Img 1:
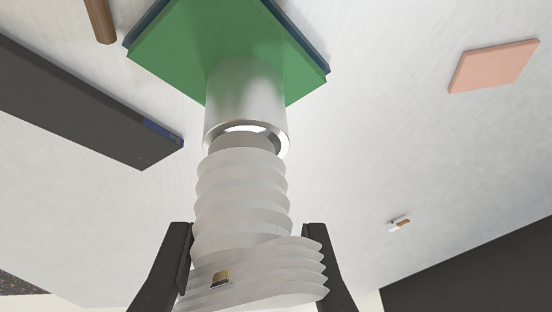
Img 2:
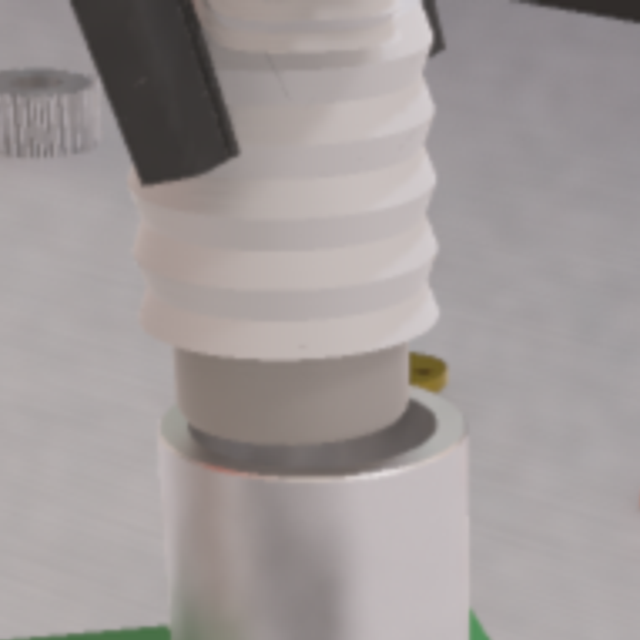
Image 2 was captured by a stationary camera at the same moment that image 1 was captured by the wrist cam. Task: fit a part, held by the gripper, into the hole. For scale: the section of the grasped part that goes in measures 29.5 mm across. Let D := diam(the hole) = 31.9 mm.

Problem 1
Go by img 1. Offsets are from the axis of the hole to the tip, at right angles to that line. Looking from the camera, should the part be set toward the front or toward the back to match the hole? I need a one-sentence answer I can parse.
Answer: It should be set toward the back.
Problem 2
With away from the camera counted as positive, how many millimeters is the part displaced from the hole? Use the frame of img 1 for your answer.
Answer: -1 mm
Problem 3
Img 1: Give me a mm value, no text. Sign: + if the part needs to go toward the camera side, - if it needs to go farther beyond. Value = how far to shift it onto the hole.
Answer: -1
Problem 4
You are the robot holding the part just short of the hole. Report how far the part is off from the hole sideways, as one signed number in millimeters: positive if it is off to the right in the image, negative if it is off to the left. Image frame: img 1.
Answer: -2 mm
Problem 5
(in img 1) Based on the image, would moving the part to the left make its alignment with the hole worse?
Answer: Yes
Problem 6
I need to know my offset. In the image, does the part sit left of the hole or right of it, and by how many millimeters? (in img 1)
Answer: Left of it, 2 mm
